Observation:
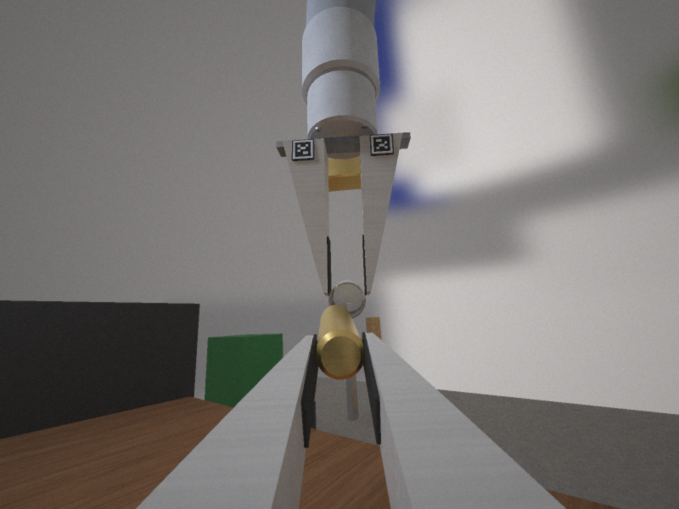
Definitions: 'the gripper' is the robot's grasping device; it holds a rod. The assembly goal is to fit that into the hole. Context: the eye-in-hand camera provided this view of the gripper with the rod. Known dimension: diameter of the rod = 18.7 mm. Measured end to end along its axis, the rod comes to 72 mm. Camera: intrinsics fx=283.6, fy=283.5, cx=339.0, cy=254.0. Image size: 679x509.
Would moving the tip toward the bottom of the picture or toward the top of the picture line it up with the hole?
Up
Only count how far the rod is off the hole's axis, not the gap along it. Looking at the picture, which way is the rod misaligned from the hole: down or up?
Down
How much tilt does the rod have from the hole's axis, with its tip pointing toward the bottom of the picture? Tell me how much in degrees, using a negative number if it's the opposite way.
0.2
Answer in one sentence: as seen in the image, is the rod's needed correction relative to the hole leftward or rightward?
Its needed correction is rightward.
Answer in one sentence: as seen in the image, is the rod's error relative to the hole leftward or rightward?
Its error is leftward.
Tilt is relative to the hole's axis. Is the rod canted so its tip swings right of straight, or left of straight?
Left
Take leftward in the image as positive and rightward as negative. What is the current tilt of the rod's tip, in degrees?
6.0°
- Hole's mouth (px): (347, 300)
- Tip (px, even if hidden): (336, 319)
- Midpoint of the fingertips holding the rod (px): (340, 348)
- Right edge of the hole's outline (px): (363, 300)
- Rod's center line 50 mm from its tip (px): (338, 340)
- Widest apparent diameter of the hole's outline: 33 px
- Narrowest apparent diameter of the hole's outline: 33 px
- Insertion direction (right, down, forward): [0.07, 0.04, 1.00]
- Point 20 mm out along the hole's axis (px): (345, 304)
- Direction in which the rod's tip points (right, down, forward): [-0.04, 0.04, 1.00]
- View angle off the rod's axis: 10.7°
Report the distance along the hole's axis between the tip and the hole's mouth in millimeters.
Hard to tell when looking along the axis: about 2 to 22 mm. A side view would settle it.
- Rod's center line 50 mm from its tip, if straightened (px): (327, 340)
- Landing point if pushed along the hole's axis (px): (337, 316)
